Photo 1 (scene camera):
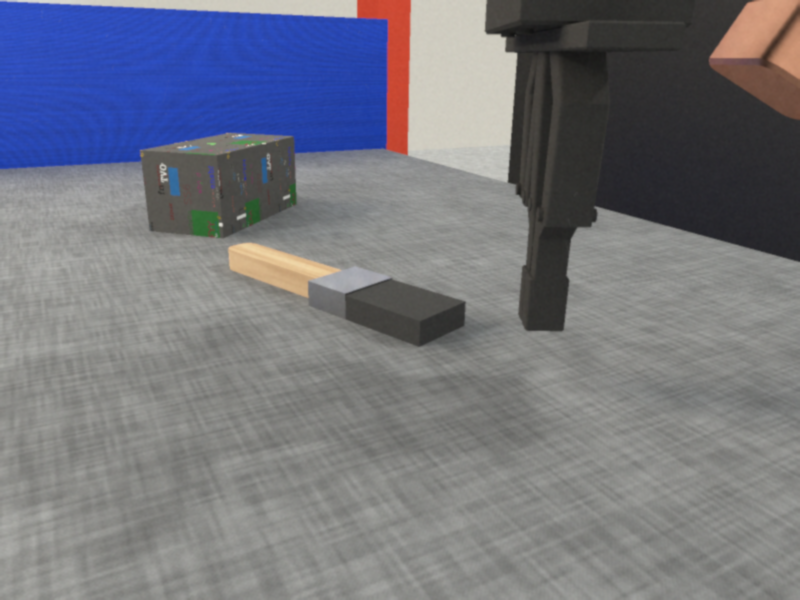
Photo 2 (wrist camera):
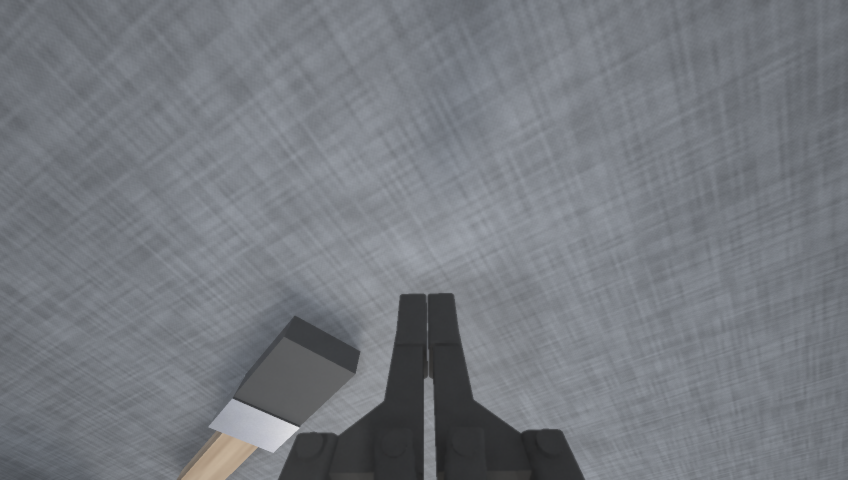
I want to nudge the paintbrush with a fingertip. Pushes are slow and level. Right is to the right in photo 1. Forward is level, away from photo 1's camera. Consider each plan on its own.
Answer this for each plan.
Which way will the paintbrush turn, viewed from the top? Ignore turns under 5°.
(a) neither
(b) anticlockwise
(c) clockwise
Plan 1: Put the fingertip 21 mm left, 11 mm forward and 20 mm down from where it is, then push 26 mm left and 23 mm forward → a
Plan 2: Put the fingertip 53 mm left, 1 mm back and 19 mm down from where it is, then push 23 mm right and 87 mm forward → b
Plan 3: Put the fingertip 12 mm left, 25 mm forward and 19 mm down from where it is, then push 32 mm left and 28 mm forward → a
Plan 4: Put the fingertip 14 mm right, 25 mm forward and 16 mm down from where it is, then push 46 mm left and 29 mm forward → a
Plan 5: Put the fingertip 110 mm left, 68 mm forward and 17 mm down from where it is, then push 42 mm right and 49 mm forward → c
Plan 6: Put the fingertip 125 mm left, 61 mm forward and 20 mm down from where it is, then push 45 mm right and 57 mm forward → c
